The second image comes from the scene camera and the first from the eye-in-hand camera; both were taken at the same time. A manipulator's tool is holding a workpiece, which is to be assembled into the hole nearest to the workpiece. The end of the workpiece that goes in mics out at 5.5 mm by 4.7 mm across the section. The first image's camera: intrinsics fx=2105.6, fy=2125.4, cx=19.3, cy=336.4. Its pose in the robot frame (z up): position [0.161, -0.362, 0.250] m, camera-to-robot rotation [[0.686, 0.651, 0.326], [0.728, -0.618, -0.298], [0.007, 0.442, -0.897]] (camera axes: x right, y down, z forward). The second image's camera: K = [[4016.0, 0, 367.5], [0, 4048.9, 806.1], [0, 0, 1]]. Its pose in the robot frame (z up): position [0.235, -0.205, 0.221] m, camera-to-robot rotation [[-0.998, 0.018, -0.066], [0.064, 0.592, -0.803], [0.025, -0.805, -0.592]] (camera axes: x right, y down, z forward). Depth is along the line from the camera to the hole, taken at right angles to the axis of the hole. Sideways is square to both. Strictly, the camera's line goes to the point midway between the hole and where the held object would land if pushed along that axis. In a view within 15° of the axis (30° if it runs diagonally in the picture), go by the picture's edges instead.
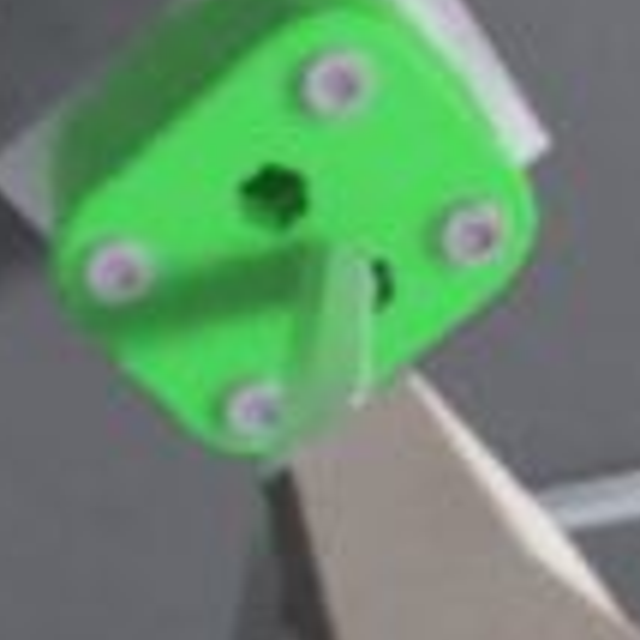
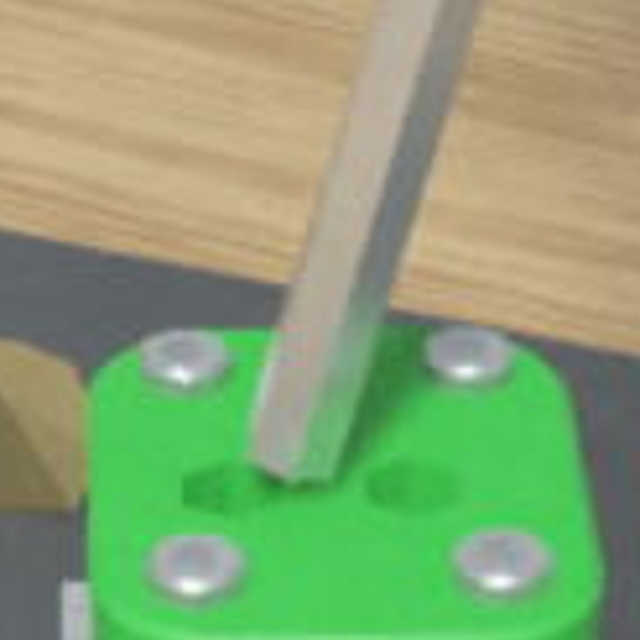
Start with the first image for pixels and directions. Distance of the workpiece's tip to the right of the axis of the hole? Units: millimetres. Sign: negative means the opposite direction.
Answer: -1.0
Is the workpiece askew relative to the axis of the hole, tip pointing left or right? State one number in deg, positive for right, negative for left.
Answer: 6
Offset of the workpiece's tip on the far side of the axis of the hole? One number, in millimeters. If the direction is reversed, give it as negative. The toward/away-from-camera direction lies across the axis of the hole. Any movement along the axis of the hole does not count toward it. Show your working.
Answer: The first image: tip at x=338, y=269, hole at x=358, y=287
The second image: tip at x=287, y=461, hole at x=230, y=489
Let g be the gap along the axis, d the offset away from the first image's camera, and s the offset to the right in the first image
s ≈ -1.0 mm
In the first image it looks -1.8 mm out along the axis: 0.45 g + 0.89 d + 0.01 s = -1.8
In the second image it looks 1.5 mm out along the axis: 0.85 g + 0.18 d - 0.5 s = 1.5
Solving: g = 1.8 mm, d = -2.9 mm
Final answer: -2.9
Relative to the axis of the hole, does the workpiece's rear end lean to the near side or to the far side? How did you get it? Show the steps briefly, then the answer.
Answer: Tip at x=338, y=269
30 mm back along its center line: x=324, y=390
If it were straight, that would be at x=409, y=473
The difference has a component of 98.2 px to the near side
At about 14.4 px/mm, that's 98.2 / 14.4 = 6.8 mm
Its rear end leans asin(6.8 / 30) = 13° that way, so its tip points to the far side
Final answer: Near side
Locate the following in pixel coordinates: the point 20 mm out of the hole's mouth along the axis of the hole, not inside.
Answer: x=404, y=414
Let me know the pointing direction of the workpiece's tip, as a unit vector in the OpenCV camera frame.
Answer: [0.17, -0.27, 0.95]
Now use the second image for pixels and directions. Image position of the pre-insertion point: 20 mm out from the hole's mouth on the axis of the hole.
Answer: x=231, y=150
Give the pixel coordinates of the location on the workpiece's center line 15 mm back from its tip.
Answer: x=363, y=214
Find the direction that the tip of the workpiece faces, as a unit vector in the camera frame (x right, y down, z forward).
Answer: [-0.27, 0.79, 0.55]
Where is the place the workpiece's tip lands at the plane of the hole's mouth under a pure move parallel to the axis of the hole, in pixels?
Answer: x=286, y=490
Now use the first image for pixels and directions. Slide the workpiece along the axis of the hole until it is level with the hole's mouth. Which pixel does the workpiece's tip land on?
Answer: x=335, y=258
